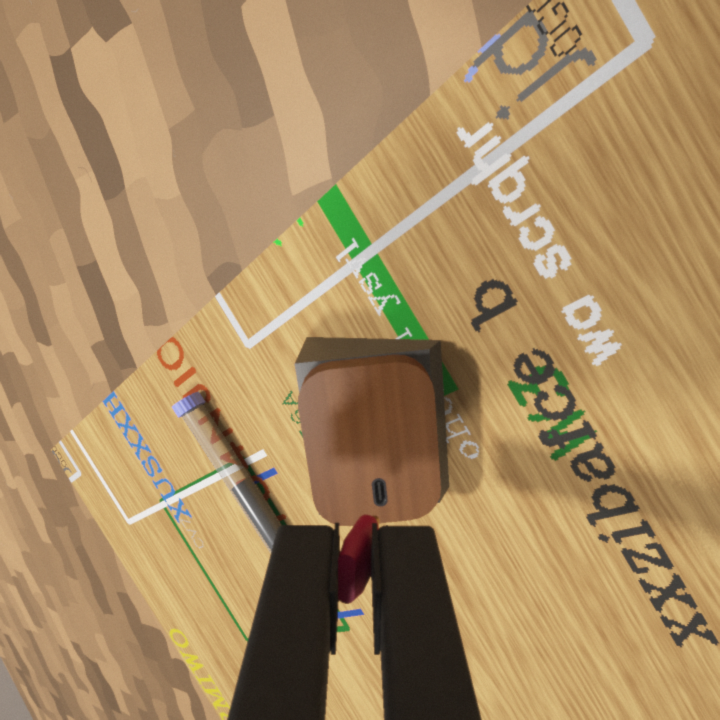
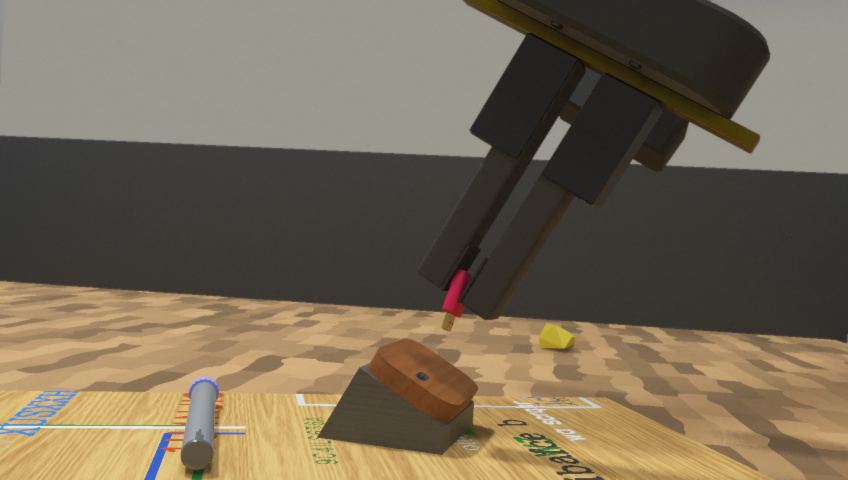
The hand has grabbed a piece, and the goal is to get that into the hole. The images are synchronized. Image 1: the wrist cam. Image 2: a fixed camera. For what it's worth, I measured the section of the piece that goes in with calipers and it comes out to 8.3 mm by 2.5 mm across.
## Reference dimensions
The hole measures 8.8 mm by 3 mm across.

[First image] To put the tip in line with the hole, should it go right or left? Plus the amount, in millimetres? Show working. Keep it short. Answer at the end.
Tip at [374, 529], hole at [379, 492]
Gap along the axis ≈ 20.9 mm
Pushed straight in, it lands at [372, 486]
Its miss has a component of 7.0 px left
Scale that way ≈ 3.19 px/mm
Offset = 7.0 / 3.19 = 2.2 mm
Final answer: right, 2.2 mm

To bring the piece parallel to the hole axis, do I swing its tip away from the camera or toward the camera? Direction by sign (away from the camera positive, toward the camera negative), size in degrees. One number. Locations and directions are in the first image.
-13

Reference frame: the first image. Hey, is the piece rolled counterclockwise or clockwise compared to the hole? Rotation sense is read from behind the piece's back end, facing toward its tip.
clockwise

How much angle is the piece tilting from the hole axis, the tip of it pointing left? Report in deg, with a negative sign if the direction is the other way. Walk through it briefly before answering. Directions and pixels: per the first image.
Tip at [374, 529]
20 mm back along its center line: [352, 567]
If it were straight, that would be at [377, 586]
The difference has a component of 24.0 px left
At about 4.41 px/mm, that's 24.0 / 4.41 = 5.4 mm
Its back end leans asin(5.4 / 20) = 16° that way, so its tip points right
Final answer: -16

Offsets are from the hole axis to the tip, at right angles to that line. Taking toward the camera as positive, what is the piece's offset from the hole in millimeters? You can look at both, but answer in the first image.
2.2 mm

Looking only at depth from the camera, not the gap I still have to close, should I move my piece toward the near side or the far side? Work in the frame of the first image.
Toward the far side.
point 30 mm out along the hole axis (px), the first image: [385, 560]
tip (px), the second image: [445, 330]
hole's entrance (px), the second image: [422, 376]
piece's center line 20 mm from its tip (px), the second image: [461, 283]
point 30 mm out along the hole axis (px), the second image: [460, 314]
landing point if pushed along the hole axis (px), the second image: [419, 372]
